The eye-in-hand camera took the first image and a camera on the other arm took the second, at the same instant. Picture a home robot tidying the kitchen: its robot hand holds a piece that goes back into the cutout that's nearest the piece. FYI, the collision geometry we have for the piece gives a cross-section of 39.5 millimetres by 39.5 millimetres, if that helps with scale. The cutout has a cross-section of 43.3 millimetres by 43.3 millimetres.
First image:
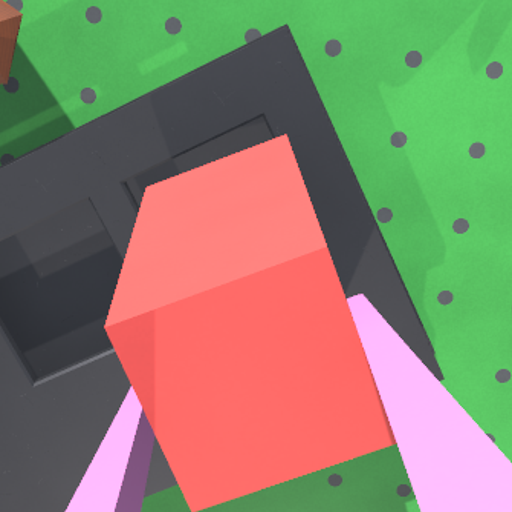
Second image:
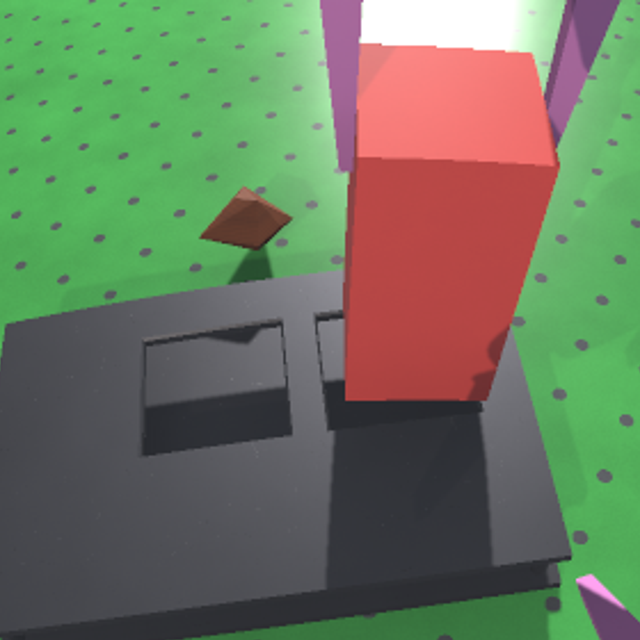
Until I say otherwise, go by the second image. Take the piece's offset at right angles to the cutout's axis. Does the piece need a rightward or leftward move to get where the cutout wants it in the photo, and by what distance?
Leftward, 5.1 mm
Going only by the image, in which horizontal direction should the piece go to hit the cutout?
Leftward
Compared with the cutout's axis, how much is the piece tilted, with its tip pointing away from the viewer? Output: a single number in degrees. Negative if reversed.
3.4
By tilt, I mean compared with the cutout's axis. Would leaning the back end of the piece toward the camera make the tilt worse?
Yes
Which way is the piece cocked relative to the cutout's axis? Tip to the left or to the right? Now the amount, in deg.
4.6° left
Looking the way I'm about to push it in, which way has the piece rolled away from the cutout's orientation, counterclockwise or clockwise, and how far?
Clockwise, 5.2°.
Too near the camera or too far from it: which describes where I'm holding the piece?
Too near the camera.
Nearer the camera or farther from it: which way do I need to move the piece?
Farther from it.
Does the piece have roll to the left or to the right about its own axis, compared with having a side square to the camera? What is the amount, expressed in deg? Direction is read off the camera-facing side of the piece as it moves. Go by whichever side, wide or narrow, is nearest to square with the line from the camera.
10.3° right
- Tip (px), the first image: (242, 228)
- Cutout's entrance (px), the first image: (226, 219)
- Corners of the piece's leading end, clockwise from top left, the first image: (146, 187), (286, 134), (334, 267), (201, 315)
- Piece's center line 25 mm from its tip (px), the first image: (244, 259)
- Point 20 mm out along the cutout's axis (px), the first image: (219, 240)
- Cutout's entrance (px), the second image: (395, 360)
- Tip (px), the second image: (412, 342)
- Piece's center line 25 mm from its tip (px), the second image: (421, 287)
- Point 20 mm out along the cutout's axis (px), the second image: (394, 316)
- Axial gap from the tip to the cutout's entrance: 9.7 mm
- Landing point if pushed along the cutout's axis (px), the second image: (412, 363)
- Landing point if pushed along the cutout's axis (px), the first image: (244, 218)
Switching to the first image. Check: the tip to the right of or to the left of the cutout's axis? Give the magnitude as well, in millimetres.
4.9 mm right
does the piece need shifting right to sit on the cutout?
no
